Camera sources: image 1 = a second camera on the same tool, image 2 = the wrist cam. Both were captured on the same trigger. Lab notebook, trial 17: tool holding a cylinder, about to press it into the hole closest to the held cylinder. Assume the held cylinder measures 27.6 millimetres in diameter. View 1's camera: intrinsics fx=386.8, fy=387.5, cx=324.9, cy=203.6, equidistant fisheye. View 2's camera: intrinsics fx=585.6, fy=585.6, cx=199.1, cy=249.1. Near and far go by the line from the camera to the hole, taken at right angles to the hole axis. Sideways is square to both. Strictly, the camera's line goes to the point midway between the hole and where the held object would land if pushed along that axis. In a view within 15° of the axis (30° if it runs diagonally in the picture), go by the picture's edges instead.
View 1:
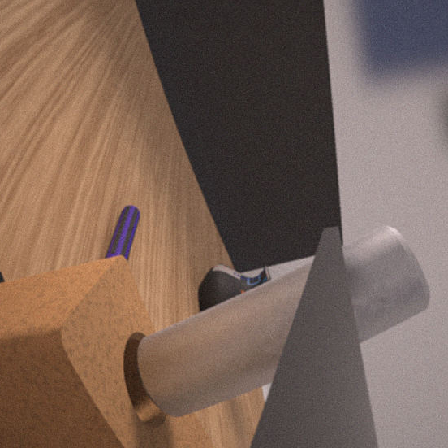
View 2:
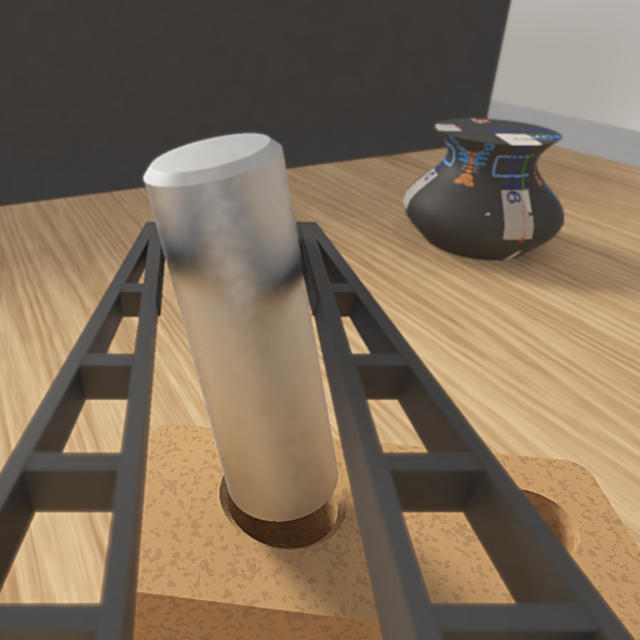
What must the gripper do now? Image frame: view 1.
Tilt the cylinder's back end 11° down in the image and 7° farther from the camera, pivoting on its tip. Then push it straight in.
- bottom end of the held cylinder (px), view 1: [159, 378]
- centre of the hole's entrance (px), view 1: [147, 379]
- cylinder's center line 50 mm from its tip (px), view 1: [300, 318]
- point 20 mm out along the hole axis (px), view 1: [204, 370]
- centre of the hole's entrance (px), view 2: [282, 494]
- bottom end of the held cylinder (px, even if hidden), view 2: [283, 481]
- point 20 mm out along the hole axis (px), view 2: [287, 433]
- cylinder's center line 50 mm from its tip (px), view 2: [244, 308]
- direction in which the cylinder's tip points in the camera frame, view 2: [0.22, 0.90, 0.38]
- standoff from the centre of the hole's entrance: 4.5 mm
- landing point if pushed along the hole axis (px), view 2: [282, 494]
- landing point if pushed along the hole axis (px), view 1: [147, 379]
